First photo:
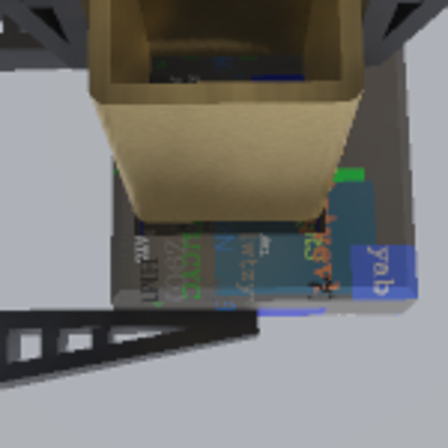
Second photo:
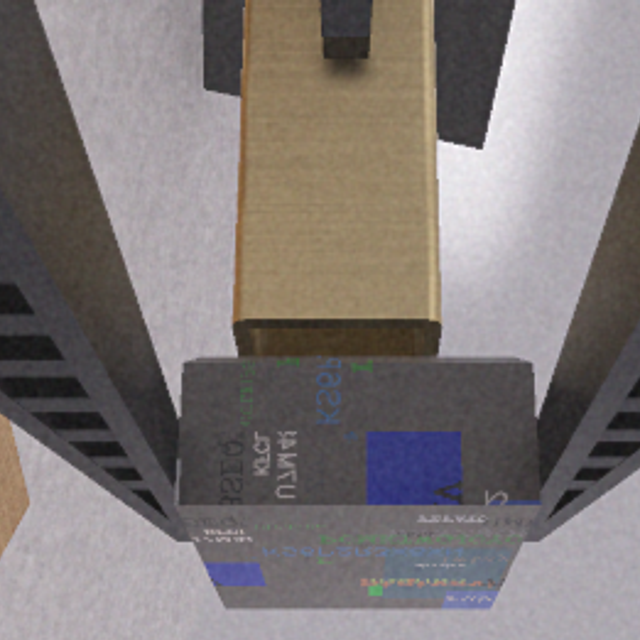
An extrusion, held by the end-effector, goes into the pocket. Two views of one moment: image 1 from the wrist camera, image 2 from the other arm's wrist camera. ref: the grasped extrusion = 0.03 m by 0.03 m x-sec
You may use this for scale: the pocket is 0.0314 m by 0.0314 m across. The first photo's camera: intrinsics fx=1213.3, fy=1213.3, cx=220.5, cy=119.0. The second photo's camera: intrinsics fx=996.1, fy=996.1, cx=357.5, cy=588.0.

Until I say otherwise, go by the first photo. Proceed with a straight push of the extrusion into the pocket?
Yes. It's lined up and straight, so guide it straight in.
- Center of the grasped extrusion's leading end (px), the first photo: [227, 130]
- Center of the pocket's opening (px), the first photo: [228, 142]
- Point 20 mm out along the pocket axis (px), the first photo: [228, 107]
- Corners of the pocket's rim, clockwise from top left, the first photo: [136, 54], [319, 52], [325, 233], [134, 235]
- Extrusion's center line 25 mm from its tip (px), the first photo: [226, 82]
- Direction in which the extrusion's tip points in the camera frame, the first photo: [0.01, 0.28, 0.96]
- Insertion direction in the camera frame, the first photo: [0.01, 0.28, 0.96]
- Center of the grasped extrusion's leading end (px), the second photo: [338, 371]
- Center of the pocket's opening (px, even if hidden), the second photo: [338, 416]
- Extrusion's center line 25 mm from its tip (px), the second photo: [339, 232]
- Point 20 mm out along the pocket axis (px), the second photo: [339, 301]
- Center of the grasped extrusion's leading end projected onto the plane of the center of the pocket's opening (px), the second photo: [338, 415]
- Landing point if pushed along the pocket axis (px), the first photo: [227, 142]
